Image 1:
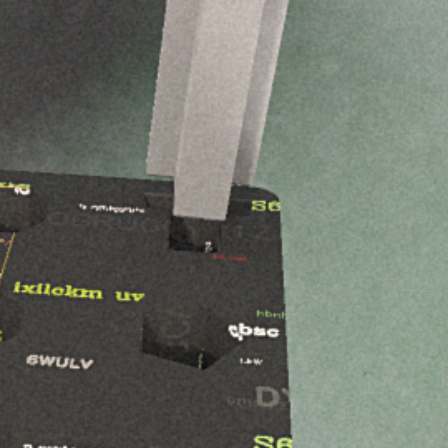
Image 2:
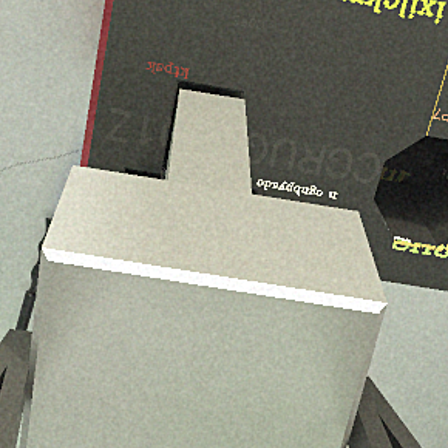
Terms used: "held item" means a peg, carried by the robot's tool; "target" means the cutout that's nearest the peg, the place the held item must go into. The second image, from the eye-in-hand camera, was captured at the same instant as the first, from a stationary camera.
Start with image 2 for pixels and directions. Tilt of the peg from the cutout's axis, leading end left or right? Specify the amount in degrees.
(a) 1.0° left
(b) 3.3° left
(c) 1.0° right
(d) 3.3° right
d
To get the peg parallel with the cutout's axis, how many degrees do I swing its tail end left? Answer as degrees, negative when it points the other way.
-3.3
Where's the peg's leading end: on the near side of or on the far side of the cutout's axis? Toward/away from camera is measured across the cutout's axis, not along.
Near side
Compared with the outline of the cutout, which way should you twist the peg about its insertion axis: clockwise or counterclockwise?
Twist it clockwise.
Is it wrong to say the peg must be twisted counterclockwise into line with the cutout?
Yes
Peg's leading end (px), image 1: [198, 194]
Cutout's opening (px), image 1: [195, 222]
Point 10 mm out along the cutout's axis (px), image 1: [199, 190]
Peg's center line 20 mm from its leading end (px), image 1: [209, 124]
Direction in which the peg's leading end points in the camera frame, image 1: [-0.06, 0.78, 0.62]
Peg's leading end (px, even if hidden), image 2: [200, 159]
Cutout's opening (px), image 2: [196, 152]
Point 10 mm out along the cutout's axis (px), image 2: [198, 167]
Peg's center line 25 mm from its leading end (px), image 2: [197, 204]
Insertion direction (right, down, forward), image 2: [0.00, -0.43, 0.90]
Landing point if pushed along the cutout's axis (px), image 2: [198, 145]
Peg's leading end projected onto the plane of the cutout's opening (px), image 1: [195, 225]
